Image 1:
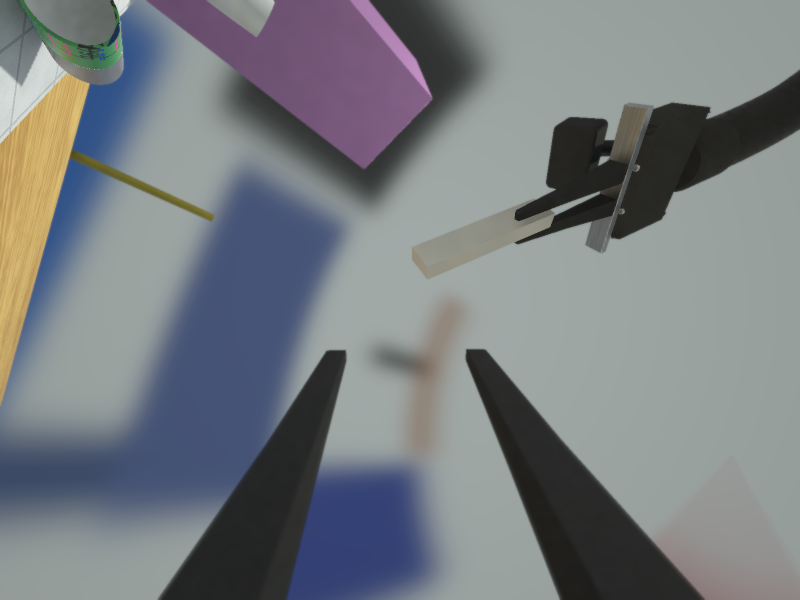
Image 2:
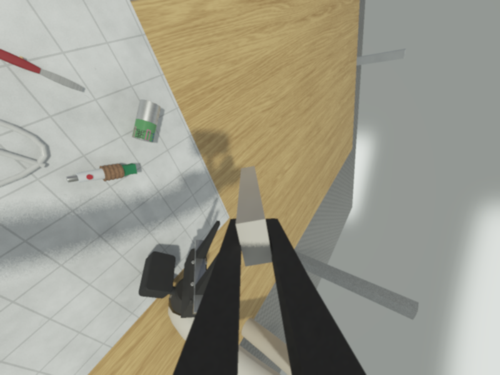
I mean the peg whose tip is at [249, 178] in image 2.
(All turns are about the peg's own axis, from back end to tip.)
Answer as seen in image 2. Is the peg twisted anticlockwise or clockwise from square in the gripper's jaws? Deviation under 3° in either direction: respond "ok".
Anticlockwise

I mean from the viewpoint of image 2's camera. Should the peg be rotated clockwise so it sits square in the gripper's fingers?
Yes

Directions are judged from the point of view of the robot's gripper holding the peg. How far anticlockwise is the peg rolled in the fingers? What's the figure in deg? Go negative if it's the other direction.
10
